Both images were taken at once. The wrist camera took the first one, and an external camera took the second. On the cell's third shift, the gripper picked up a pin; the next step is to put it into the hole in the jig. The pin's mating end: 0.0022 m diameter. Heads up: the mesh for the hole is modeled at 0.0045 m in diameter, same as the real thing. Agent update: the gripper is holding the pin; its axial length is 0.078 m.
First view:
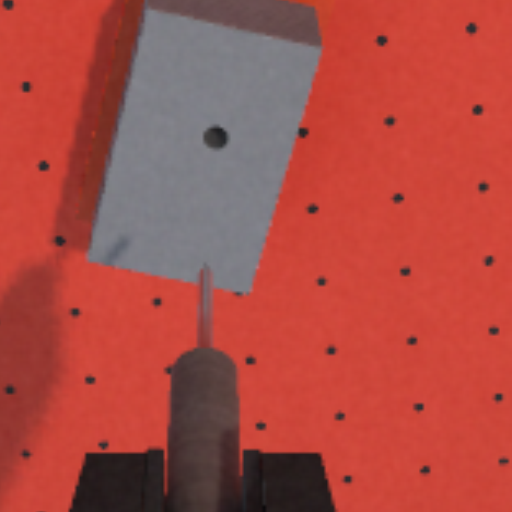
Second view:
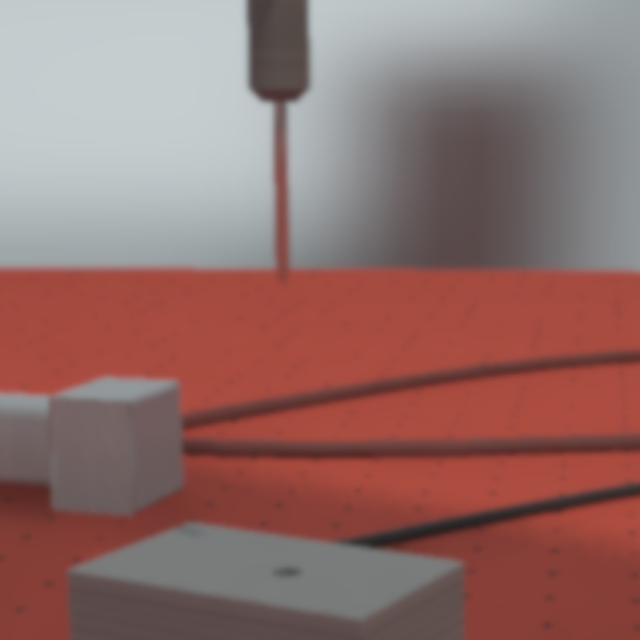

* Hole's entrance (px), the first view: (215, 138)
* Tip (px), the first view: (205, 264)
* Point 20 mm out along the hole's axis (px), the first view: (216, 190)
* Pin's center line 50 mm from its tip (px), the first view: (203, 479)
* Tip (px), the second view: (283, 287)
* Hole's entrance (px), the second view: (287, 572)
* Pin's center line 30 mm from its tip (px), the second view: (279, 79)
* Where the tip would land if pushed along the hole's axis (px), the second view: (288, 569)
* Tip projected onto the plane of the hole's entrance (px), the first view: (207, 139)

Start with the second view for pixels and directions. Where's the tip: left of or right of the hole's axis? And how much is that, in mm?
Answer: Right, 0.3 mm
